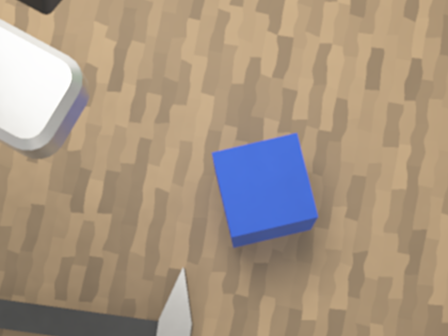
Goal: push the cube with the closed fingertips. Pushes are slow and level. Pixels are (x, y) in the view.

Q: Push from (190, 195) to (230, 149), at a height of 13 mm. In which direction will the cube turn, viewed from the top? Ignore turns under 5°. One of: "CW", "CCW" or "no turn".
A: CW
